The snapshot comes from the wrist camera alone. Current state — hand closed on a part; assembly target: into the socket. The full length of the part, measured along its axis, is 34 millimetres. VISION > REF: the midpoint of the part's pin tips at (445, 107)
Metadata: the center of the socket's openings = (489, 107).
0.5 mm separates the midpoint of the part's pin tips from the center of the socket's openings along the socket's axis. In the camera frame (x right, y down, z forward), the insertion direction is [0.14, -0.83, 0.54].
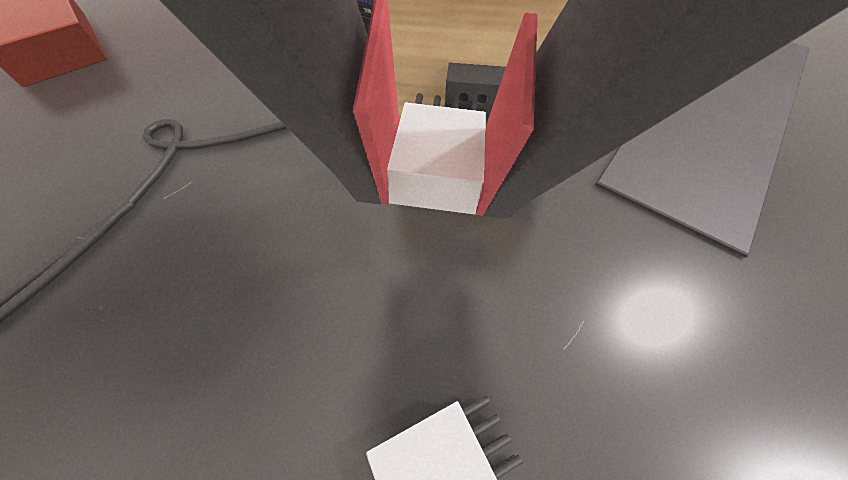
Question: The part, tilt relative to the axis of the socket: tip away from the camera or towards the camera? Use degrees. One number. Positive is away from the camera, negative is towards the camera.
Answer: 4

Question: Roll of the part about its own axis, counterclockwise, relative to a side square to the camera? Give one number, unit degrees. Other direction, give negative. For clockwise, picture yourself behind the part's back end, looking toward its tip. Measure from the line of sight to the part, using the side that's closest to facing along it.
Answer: 1

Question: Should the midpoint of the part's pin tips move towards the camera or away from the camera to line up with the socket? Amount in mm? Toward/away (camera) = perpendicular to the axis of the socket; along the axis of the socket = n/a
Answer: 0 mm

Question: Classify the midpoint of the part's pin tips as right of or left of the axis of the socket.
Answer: Left

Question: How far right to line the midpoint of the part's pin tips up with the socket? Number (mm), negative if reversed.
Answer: 13
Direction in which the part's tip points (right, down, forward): [0.13, -0.79, 0.60]
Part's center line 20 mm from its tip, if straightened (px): (437, 157)
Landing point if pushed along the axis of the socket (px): (445, 106)
